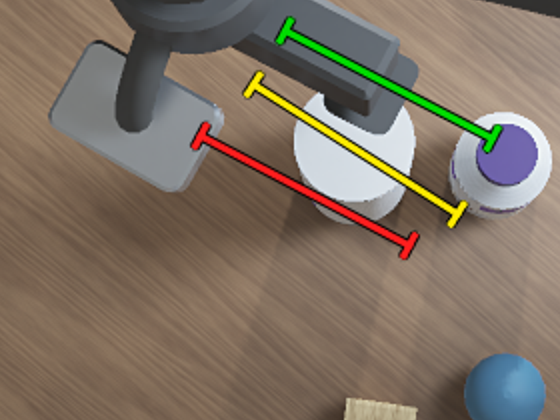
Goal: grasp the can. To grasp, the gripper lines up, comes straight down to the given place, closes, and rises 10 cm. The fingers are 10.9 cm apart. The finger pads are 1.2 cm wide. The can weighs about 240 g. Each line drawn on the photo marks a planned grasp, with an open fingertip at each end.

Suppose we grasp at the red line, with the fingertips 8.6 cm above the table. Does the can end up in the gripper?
No.
